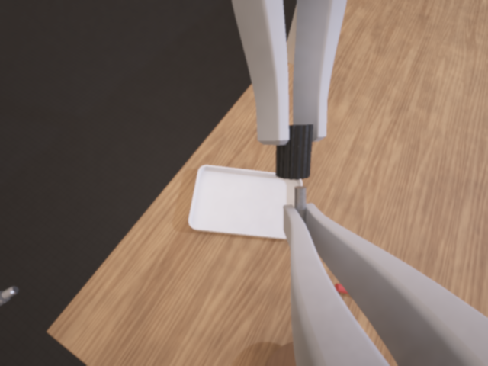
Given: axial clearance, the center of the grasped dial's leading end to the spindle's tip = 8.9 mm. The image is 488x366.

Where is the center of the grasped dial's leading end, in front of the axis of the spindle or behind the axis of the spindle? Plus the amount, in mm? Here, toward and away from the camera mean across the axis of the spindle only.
11.5 mm in front

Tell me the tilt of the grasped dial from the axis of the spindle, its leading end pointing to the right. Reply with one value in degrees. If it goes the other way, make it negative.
-3

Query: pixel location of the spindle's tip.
(300, 187)

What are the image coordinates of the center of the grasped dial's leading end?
(292, 175)

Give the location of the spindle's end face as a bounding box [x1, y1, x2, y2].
[294, 185, 306, 188]

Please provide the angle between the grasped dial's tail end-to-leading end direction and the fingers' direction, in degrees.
4

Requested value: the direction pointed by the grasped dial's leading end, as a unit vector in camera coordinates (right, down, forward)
[0.03, 0.96, 0.28]

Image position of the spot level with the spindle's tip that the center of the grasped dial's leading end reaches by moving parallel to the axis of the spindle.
(292, 193)

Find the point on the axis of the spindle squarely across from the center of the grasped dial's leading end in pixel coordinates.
(300, 170)
